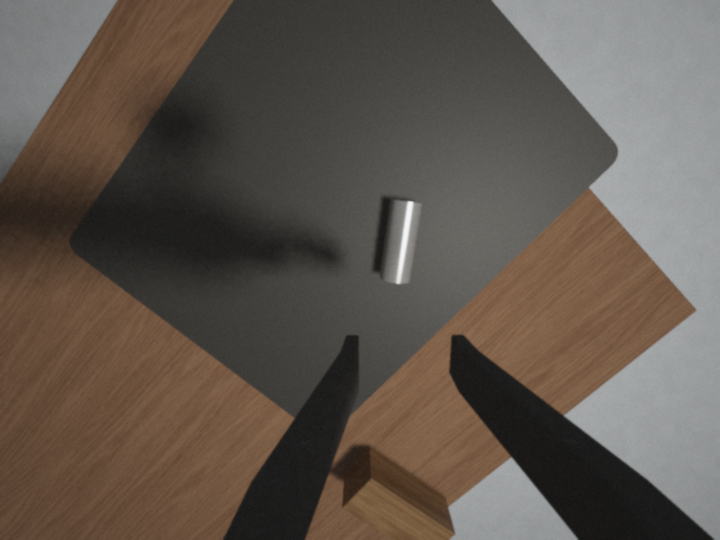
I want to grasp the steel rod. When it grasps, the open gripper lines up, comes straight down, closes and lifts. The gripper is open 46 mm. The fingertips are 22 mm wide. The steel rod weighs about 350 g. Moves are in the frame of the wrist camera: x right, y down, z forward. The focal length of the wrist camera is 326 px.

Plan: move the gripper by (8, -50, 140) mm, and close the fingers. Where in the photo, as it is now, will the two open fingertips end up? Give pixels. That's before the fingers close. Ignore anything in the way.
(367, 262) and (416, 261)

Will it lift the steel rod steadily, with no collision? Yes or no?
Yes

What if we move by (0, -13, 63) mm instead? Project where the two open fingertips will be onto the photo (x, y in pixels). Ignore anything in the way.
(359, 313) and (425, 313)
